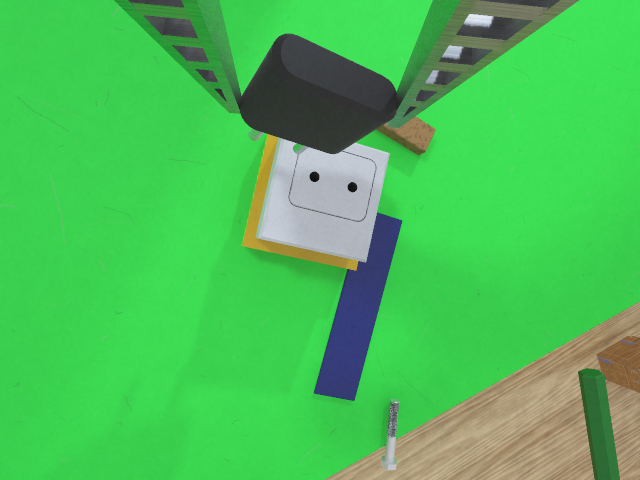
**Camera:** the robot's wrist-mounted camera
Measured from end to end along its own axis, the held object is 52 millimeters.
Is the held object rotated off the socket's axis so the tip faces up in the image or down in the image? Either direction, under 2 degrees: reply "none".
down
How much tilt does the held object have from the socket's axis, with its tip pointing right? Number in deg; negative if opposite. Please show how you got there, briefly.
Tip at (275,143)
50 mm back along its center line: (341,79)
If it were straight, that would be at (296,96)
The difference has a component of 46.5 px right
At about 3.59 px/mm, that's 46.5 / 3.59 = 13.0 mm
Its tail end leans asin(13.0 / 50) = 15° that way, so its tip points left
Answer: -15
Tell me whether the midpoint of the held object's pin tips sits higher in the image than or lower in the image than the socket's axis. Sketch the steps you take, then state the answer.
Tip at (275,143), socket at (333,182)
Gap along the axis ≈ 18.3 mm
Pushed straight in, it lands at (271,153)
Its miss has a component of 26.3 px up in the image
Scale that way ≈ 2.18 px/mm
Offset = 26.3 / 2.18 = 12.1 mm
Answer: higher
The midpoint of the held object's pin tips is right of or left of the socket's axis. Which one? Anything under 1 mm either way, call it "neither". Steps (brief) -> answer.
Tip at (275,143), socket at (333,182)
Gap along the axis ≈ 18.3 mm
Pushed straight in, it lands at (271,153)
Its miss has a component of 62.4 px left
Scale that way ≈ 2.13 px/mm
Offset = 62.4 / 2.13 = 29.3 mm
Answer: left
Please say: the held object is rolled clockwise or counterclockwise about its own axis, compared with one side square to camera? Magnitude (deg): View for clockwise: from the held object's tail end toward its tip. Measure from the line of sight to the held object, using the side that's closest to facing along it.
counterclockwise, 34 degrees
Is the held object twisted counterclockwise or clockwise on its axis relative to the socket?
counterclockwise
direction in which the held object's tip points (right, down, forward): [-0.47, 0.11, 0.87]
